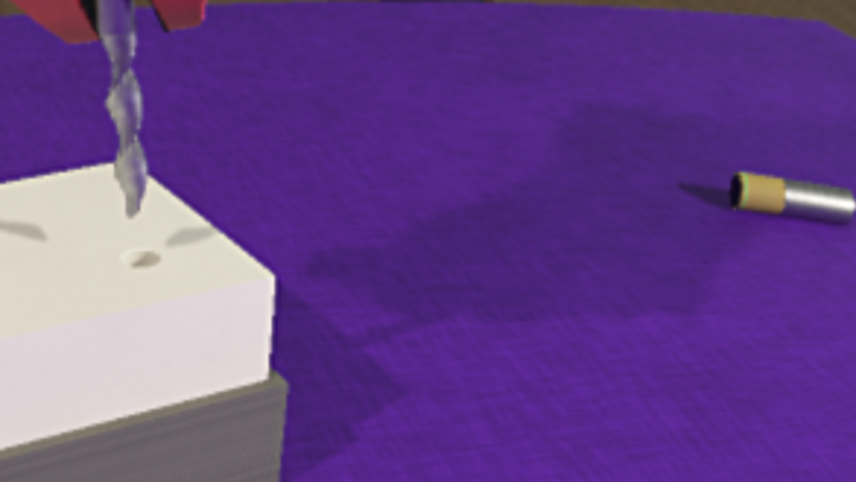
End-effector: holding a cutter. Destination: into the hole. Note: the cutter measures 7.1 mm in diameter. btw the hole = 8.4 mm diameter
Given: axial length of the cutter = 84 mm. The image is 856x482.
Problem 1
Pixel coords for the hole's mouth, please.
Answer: (140, 258)
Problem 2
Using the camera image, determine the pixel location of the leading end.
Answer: (133, 207)
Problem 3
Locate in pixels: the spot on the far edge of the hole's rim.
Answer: (140, 249)
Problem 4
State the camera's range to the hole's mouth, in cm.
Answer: 27.5 cm
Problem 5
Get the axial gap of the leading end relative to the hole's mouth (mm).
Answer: 12
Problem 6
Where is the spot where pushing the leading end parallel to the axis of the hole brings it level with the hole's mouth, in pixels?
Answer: (133, 257)
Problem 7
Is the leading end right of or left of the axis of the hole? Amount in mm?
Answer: 1 mm left
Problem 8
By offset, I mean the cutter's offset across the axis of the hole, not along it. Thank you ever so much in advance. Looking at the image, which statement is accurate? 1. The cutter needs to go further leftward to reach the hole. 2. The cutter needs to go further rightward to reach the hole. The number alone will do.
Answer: 2
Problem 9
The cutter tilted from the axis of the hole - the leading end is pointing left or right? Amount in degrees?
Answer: 4° right
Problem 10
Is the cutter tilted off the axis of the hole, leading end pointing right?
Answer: Yes
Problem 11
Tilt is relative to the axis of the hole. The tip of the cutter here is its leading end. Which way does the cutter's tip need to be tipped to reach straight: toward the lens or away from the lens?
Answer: Toward the lens, by 18°.
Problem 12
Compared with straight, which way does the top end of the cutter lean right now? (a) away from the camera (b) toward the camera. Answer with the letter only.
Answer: b
